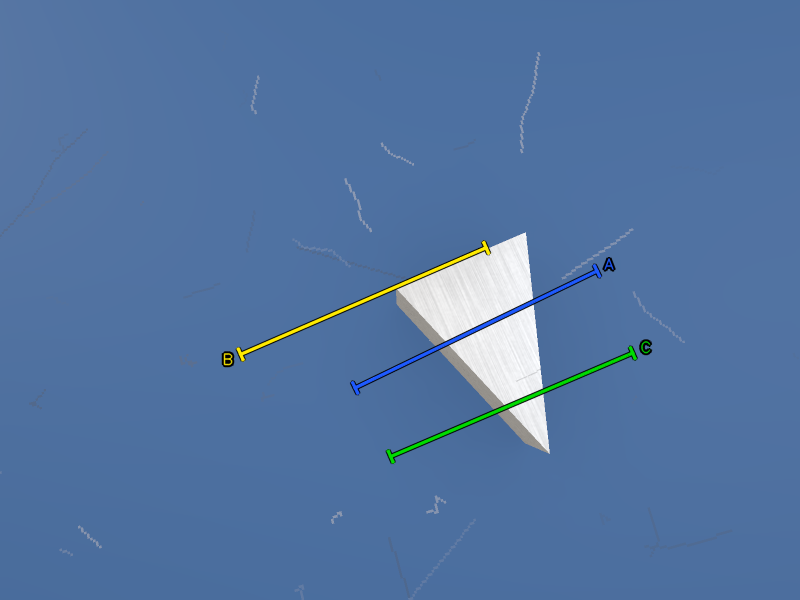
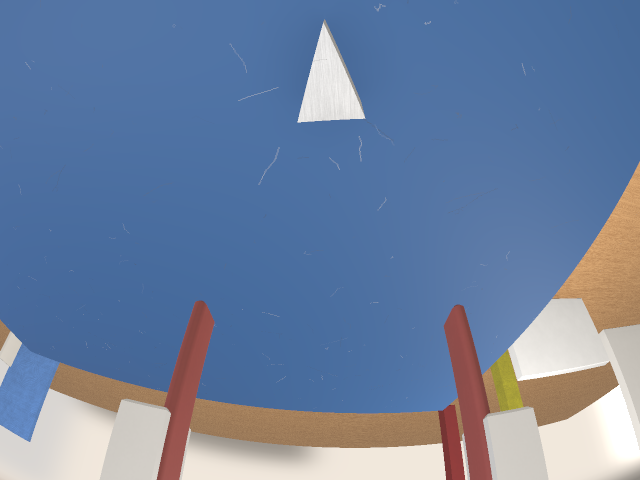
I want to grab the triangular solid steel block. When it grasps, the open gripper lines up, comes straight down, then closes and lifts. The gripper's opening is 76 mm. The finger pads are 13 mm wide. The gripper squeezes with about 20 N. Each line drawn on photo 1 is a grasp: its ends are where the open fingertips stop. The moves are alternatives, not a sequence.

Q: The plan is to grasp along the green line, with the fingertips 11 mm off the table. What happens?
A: It's held firmly, and lifts cleanly.

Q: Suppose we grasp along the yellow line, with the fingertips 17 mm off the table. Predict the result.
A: A finger hits the triangular solid steel block on the way in.
